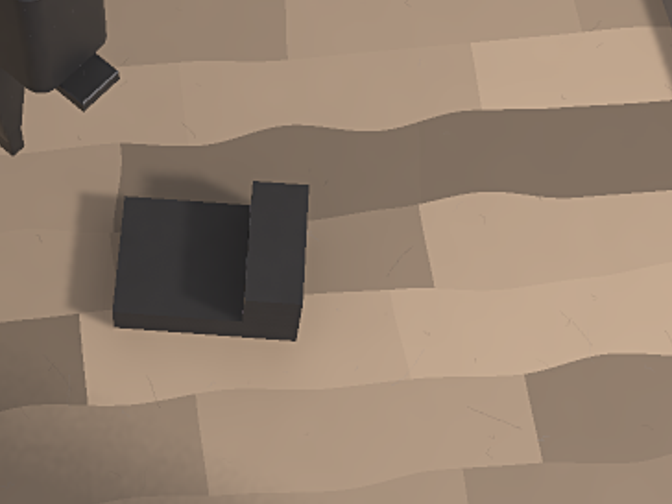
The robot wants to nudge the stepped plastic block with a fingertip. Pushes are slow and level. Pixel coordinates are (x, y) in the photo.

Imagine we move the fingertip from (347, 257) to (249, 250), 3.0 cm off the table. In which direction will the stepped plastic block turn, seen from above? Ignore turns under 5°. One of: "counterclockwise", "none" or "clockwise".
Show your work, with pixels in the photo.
In the photo, it goes mostly left.
The center of mass is at (228, 264). Projected to the push's height, it's at (229, 248).
The push's line passes through the center of mass.
Pushing left, through the center of mass, slides it with almost no turn.
Answer: none
